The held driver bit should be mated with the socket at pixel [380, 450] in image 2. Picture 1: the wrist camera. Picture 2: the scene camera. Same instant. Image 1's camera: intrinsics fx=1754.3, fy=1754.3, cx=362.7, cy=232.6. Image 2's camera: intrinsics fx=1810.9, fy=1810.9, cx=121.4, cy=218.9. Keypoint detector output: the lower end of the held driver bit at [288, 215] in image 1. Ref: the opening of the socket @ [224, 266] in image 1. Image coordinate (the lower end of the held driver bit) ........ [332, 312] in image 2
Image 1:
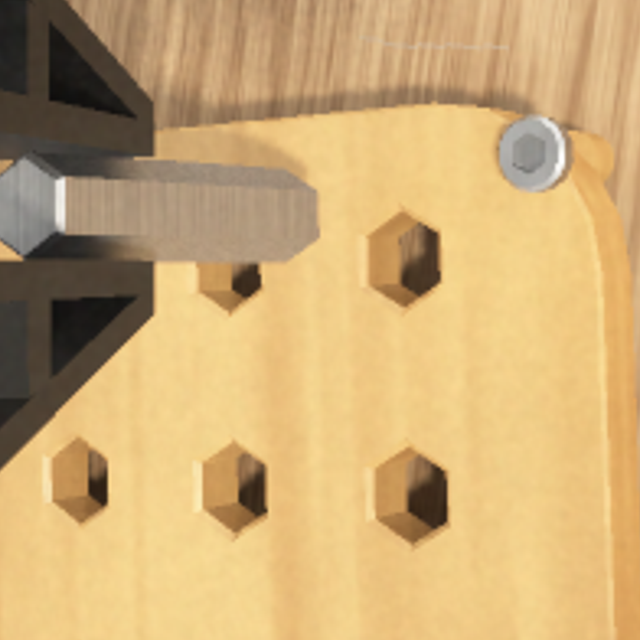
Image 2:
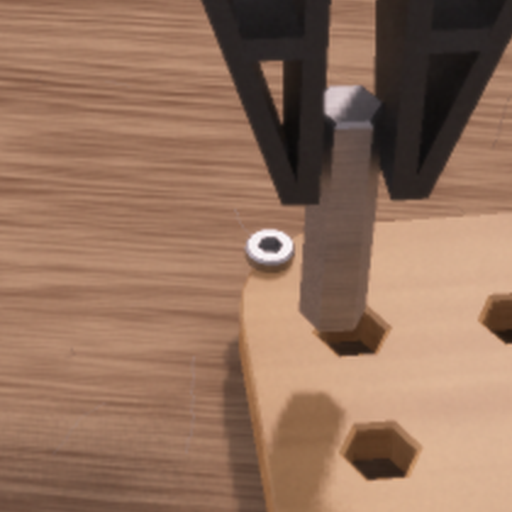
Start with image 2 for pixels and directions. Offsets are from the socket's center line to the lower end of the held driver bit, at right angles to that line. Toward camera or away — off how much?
13.3 mm away from the camera.
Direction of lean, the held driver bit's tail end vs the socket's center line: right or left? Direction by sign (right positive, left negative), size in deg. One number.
0.0
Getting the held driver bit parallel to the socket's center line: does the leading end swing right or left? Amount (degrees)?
0.0°
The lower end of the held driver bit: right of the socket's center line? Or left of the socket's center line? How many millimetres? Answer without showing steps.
Left, 7.6 mm
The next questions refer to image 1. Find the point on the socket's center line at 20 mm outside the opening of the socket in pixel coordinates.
[87, 267]
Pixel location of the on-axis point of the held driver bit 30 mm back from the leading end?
[59, 207]
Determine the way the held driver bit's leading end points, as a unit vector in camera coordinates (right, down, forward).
[0.55, 0.01, 0.84]
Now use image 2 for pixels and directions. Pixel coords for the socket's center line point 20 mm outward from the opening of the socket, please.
[393, 338]
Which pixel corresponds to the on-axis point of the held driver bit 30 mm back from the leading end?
[347, 129]
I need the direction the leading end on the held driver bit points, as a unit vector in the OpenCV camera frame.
[0.02, 0.73, 0.68]
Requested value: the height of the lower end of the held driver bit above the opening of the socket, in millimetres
9.5 mm
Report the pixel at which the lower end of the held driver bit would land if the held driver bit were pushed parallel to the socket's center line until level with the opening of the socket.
[327, 364]
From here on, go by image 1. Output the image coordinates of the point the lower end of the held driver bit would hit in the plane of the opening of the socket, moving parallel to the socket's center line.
[347, 218]
